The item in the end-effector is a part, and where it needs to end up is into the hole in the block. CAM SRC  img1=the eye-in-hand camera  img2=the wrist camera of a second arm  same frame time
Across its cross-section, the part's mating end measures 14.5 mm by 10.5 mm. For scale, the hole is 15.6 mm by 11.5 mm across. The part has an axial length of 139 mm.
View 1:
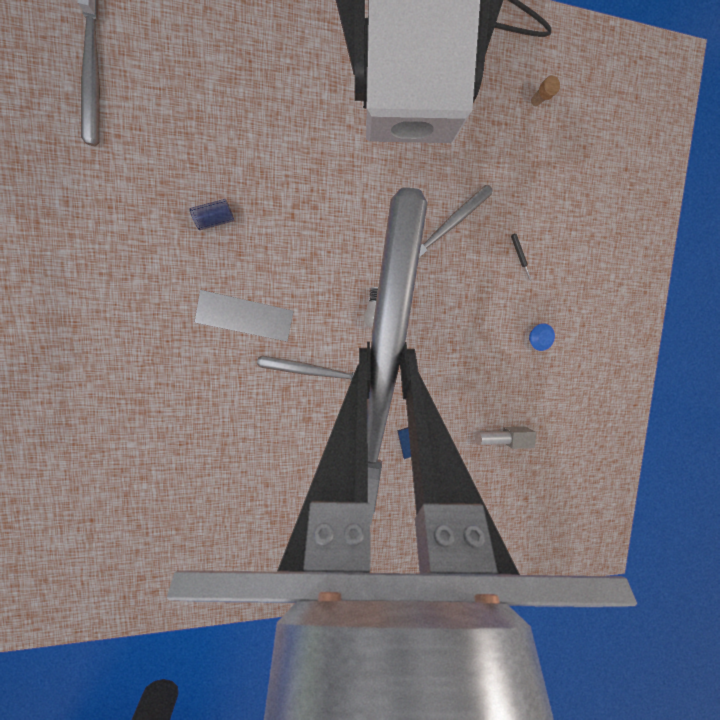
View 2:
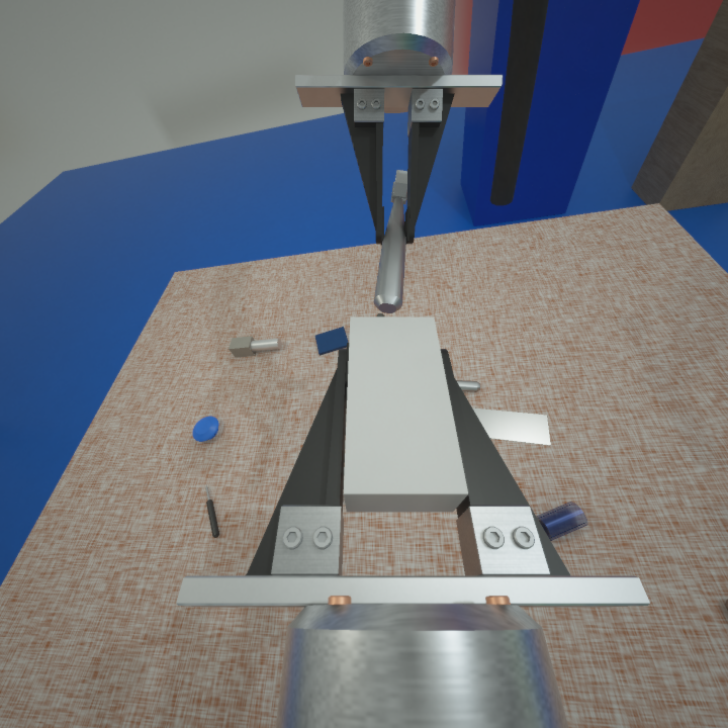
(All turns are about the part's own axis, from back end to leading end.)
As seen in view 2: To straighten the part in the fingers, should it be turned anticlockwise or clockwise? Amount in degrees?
Anticlockwise, 6°
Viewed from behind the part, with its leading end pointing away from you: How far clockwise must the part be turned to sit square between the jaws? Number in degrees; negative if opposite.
6
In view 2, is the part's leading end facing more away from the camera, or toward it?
Toward
